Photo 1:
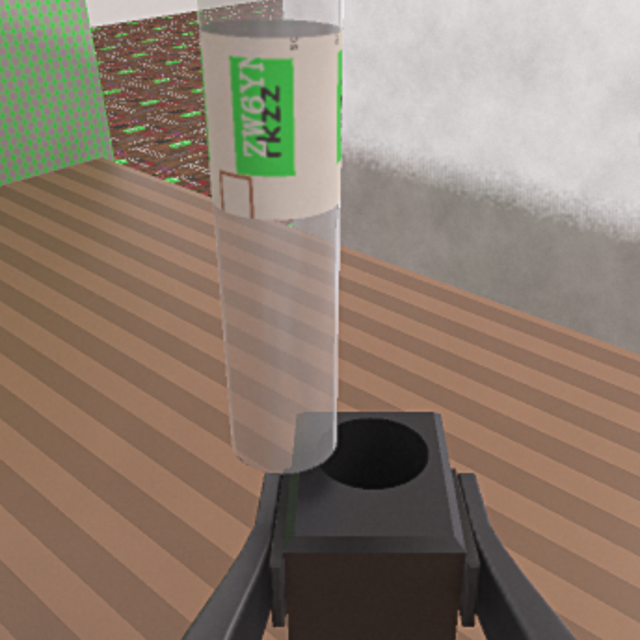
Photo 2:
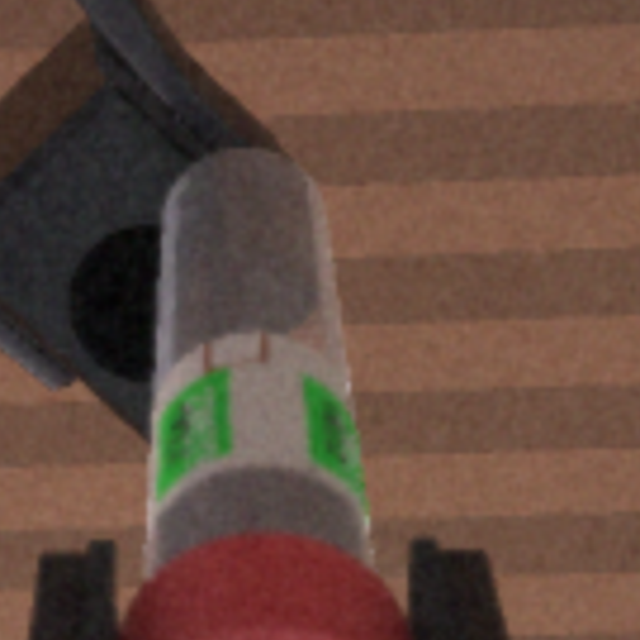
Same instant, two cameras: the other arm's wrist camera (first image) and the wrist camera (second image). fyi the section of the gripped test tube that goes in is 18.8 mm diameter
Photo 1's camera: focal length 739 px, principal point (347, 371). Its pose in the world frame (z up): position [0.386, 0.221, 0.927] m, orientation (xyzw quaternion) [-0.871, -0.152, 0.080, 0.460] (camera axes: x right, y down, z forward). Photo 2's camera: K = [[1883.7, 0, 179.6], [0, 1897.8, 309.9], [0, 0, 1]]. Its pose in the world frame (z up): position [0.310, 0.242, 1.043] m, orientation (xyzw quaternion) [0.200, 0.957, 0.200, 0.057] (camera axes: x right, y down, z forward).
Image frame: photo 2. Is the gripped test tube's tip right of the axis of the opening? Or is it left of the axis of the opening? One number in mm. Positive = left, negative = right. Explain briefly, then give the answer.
Tip at (244, 220), opening at (155, 305)
Gap along the axis ≈ 2.9 mm
Pushed straight in, it lands at (244, 210)
Its miss has a component of 88.5 px right
Scale that way ≈ 8.48 px/mm
Offset = 88.5 / 8.48 = 10.4 mm
=> -10.4
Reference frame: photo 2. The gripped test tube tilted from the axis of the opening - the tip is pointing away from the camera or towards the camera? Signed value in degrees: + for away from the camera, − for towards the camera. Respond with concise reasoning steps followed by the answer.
If it were straight, the gripped test tube would be seen about 23° from end-on
It's seen about 24° from end-on
Its tail end leans 24 - 23 = 1° away from the camera, so its tip points towards the camera
=> -1
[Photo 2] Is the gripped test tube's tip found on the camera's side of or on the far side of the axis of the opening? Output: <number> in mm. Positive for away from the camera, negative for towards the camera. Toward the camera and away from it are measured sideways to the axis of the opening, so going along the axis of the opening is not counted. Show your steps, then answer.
Photo 2: tip at (244, 220), opening at (155, 305)
Photo 1: tip at (284, 444), opening at (371, 451)
Let g be the gap along the axis, d the offset away from photo 2's camera, and s the offset to the right in photo 2
s ≈ 10.4 mm
In photo 2 it looks -10.2 mm out along the axis: 0.43 g + 0.9 d - 0.05 s = -10.2
In photo 1 it looks 0.9 mm out along the axis: 0.78 g + 0.47 d + 0.41 s = 0.9
Solving: g = 3.0 mm, d = -12.2 mm
=> -12.2
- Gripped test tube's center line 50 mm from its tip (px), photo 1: (275, 171)
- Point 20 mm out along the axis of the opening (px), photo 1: (374, 359)
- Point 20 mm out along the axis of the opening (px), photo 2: (151, 383)
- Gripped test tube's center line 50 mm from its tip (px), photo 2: (254, 444)
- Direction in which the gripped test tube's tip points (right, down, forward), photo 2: [0.01, -0.45, 0.89]
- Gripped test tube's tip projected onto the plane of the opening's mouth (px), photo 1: (285, 457)
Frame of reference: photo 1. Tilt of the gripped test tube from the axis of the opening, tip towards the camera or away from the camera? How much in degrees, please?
Towards, 1°
